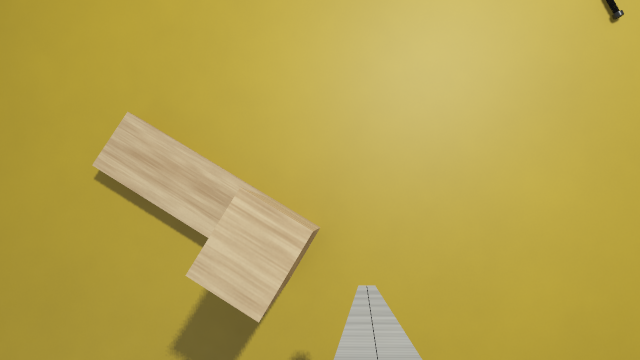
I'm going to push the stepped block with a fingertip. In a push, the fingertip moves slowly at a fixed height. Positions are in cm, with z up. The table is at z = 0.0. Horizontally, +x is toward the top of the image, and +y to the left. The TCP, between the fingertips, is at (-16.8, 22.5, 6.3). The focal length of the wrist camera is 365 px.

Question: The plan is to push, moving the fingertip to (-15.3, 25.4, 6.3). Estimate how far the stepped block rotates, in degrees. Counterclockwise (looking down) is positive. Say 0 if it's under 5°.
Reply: 0

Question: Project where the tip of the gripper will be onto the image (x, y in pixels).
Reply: (276, 250)

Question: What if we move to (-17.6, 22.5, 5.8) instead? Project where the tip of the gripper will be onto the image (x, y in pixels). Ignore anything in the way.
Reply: (364, 320)

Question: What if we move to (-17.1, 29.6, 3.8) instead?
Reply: (176, 292)
